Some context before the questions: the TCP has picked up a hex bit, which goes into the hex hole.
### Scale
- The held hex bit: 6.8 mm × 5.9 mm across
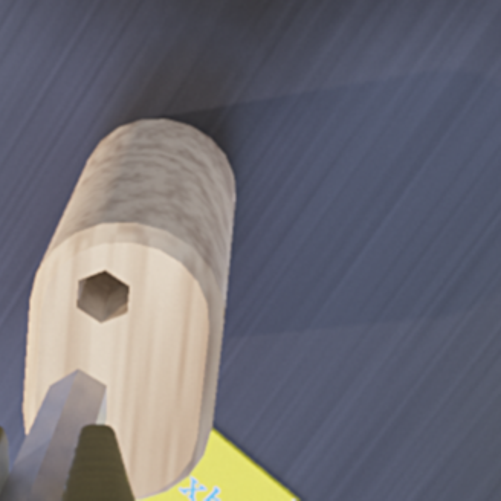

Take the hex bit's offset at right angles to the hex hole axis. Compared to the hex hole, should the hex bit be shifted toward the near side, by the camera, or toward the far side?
Toward the near side, 2.2 mm.
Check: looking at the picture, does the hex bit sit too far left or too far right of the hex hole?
Too far right
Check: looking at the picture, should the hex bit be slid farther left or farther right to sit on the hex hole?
Farther left
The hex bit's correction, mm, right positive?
-0.8 mm
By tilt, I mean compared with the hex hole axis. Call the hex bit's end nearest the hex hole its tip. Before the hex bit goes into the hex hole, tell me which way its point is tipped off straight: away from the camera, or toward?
Away
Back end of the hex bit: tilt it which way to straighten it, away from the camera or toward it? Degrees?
Away from the camera, 16°
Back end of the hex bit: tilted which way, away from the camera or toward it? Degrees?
Toward the camera, 16°
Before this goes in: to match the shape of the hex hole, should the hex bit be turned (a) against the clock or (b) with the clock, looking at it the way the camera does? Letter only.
b
